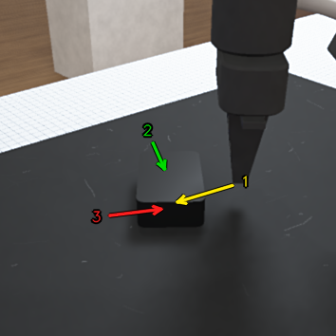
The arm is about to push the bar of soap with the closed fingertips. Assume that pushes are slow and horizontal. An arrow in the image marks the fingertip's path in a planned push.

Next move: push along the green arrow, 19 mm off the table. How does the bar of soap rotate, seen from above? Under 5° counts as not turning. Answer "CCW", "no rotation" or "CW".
no rotation
